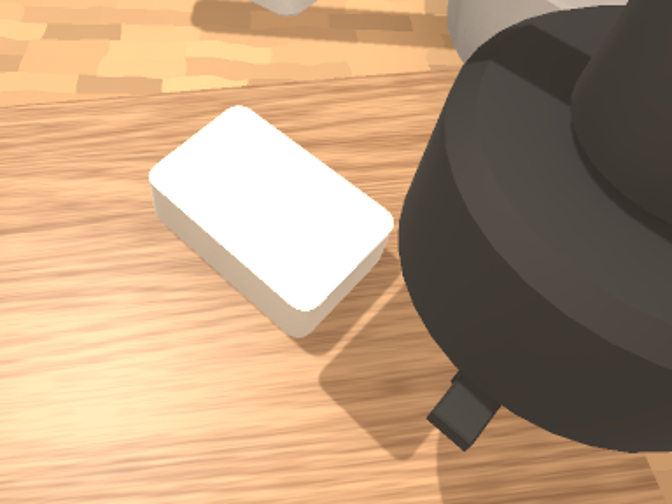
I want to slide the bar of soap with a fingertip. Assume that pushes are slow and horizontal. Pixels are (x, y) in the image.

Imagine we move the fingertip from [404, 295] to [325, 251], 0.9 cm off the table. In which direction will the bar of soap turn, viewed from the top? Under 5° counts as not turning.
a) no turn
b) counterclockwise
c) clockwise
a
